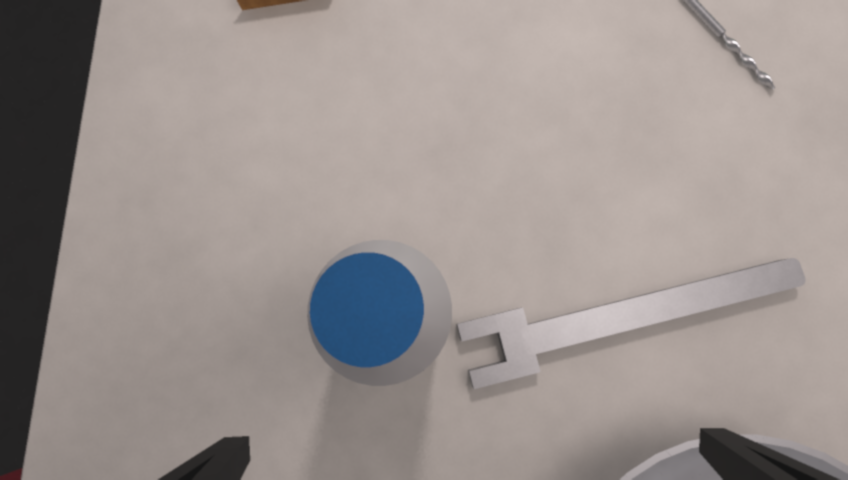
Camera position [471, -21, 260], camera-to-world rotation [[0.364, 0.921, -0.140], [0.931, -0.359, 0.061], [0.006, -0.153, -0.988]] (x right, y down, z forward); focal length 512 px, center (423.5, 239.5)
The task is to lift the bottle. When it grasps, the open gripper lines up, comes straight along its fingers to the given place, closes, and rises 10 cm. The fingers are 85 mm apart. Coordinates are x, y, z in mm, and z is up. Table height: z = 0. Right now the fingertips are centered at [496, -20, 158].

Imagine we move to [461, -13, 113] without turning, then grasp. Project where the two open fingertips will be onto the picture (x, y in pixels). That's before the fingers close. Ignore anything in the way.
[283, 277] and [579, 273]

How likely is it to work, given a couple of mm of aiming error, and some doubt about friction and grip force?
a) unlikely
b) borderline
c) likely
c

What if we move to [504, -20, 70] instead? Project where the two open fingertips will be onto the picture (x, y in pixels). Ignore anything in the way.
[337, 406] and [576, 402]

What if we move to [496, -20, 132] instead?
[286, 420] and [640, 414]

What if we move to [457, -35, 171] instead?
[70, 275] and [563, 268]

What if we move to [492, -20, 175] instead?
[203, 450] and [741, 440]

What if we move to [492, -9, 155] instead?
[300, 403] and [731, 396]

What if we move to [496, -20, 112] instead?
[304, 406] and [610, 401]
